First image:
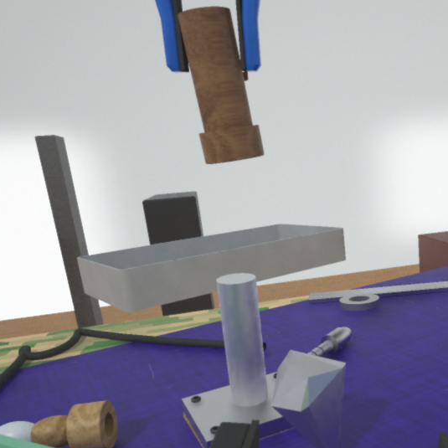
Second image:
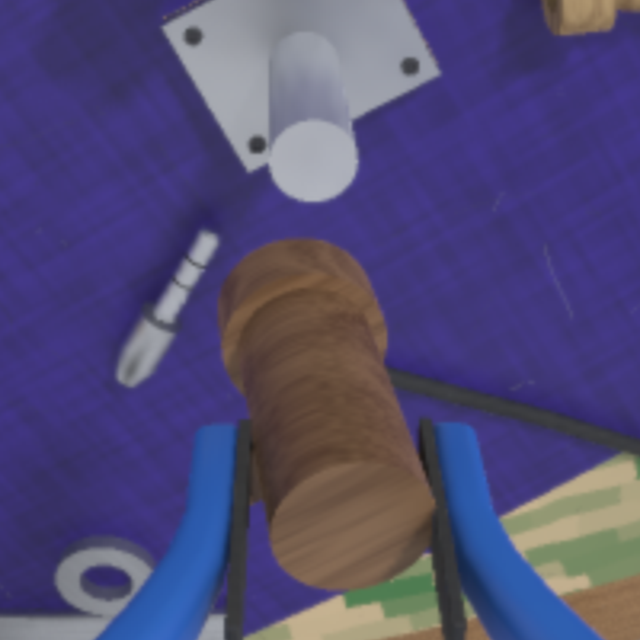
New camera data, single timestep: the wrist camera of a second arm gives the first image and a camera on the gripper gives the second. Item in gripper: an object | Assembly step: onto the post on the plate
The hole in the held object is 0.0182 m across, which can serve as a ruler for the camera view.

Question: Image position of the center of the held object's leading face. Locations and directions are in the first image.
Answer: (235, 159)

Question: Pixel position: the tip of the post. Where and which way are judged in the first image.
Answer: (236, 278)

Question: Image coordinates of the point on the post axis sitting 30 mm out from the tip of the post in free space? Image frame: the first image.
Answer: (228, 209)

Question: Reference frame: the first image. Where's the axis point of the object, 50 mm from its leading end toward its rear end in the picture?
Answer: (206, 23)

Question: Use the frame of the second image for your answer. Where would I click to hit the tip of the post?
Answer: (313, 161)

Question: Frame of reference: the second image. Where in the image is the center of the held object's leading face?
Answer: (295, 307)

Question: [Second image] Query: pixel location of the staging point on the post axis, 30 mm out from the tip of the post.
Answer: (320, 230)

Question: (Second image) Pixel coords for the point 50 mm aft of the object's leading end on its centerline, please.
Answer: (349, 509)

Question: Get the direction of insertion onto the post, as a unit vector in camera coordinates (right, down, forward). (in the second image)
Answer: [-0.02, -0.28, 0.96]

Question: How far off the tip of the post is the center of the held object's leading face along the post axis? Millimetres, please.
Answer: 50 mm

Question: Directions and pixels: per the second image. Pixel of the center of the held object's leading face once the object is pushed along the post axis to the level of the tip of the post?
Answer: (289, 178)

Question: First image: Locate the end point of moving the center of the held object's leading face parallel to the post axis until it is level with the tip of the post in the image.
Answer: (248, 275)

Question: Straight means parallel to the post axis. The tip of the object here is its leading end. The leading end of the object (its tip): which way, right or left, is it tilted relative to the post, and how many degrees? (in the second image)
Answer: Left, 6°

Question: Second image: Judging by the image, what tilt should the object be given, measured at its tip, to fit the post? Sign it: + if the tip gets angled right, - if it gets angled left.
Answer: 6°

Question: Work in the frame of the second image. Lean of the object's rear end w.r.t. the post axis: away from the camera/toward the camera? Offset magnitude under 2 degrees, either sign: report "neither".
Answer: neither

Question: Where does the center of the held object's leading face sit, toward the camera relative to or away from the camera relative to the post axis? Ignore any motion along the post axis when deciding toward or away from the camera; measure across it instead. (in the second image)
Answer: Away

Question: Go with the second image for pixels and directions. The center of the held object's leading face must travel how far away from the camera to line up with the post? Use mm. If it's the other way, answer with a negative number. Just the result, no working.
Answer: -3
